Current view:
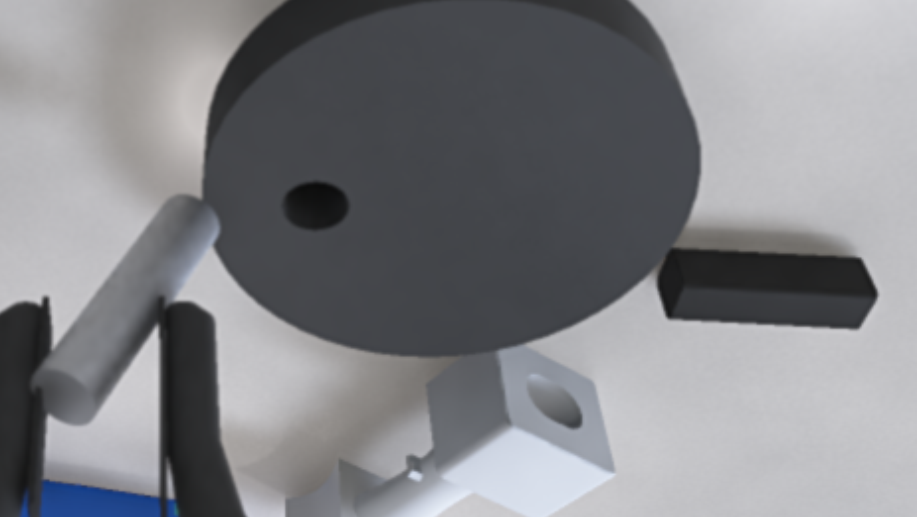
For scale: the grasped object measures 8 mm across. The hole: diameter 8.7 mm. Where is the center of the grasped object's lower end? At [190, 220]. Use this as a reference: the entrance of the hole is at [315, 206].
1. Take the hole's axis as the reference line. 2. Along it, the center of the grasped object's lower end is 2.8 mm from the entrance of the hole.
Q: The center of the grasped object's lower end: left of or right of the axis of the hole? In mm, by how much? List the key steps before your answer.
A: Tip at [190, 220], hole at [315, 206]
Gap along the axis ≈ 2.8 mm
Pushed straight in, it lands at [191, 205]
Its miss has a component of 123.7 px left
Scale that way ≈ 7.76 px/mm
Offset = 123.7 / 7.76 = 15.9 mm
Answer: 15.9 mm left
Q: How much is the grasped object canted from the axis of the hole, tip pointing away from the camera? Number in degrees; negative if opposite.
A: 7
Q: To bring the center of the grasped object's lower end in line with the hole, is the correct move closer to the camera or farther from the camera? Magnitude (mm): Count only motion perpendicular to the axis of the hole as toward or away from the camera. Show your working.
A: Tip at [190, 220], hole at [315, 206]
Gap along the axis ≈ 2.8 mm
Pushed straight in, it lands at [191, 205]
Its miss has a component of 1.8 px farther from the camera
Scale that way ≈ 5.62 px/mm
Offset = 1.8 / 5.62 = 0.3 mm
Answer: 0.3 mm closer
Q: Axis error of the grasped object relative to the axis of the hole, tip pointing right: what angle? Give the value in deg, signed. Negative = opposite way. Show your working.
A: Tip at [190, 220]
30 mm back along its center line: [81, 371]
If it were straight, that would be at [176, 409]
The difference has a component of 94.5 px left
At about 9.03 px/mm, that's 94.5 / 9.03 = 10.5 mm
Its tail end leans asin(10.5 / 30) = 20° that way, so its tip points right
Answer: 20
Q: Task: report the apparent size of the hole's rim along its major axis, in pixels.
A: 68
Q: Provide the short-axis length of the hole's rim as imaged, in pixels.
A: 49
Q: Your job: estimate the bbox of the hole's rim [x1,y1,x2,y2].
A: [281, 181, 349, 230]
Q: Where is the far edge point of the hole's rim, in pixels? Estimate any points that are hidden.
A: [313, 230]
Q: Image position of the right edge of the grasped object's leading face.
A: [219, 227]
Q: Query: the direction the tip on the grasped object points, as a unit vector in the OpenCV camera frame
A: [0.42, -0.55, 0.72]
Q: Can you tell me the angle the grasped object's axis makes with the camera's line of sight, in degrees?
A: 43
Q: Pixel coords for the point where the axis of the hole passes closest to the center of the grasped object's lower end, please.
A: [315, 221]
